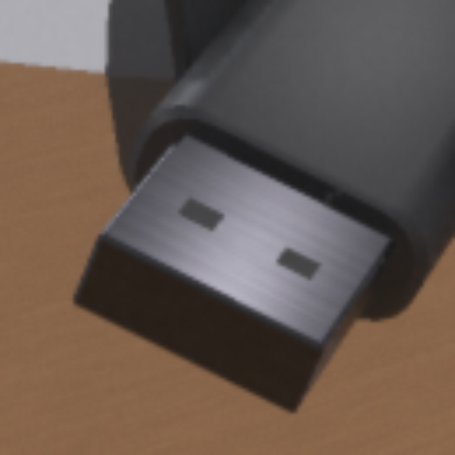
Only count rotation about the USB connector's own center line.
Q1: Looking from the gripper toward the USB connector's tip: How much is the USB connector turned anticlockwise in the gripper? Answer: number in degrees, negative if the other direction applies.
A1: 28
